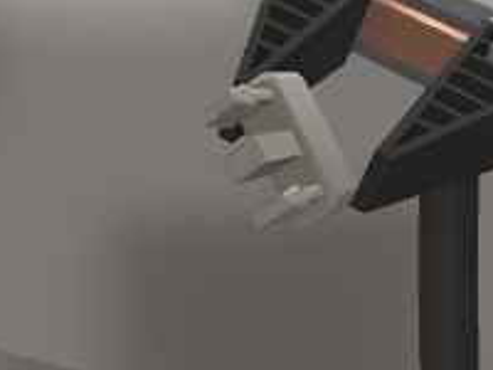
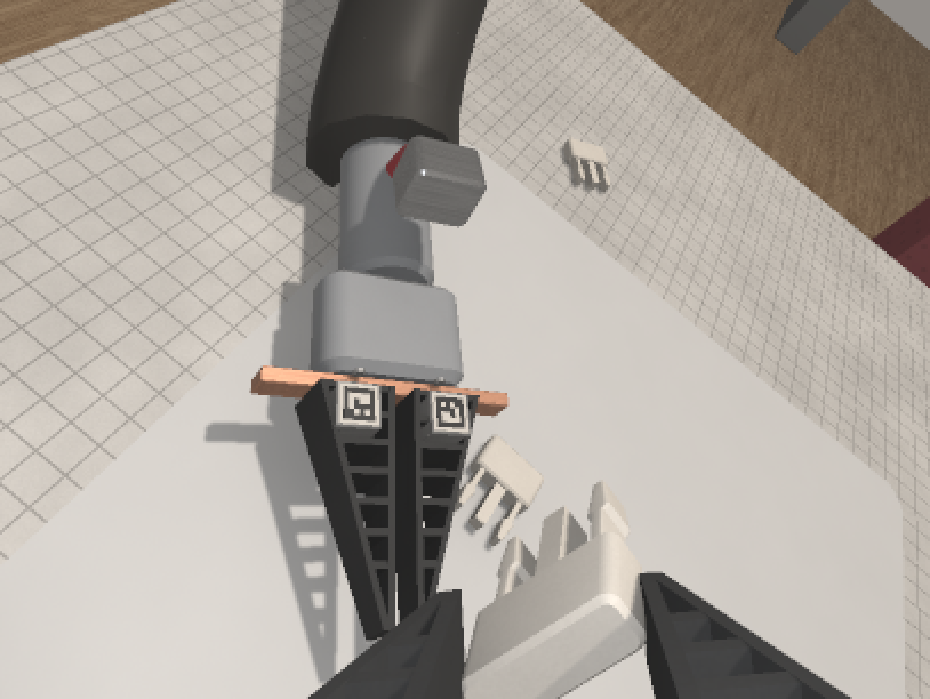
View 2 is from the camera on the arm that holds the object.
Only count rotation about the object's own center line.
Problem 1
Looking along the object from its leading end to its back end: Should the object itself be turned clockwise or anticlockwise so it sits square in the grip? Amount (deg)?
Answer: 32° anticlockwise
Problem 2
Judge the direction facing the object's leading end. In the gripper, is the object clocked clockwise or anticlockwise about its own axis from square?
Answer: Clockwise
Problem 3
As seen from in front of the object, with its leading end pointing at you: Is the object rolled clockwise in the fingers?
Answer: Yes
